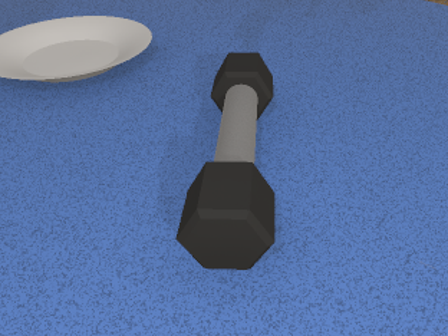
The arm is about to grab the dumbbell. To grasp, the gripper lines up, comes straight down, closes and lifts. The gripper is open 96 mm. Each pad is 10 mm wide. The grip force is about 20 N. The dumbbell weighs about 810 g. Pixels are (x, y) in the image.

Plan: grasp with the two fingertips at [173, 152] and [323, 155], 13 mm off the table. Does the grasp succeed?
Yes
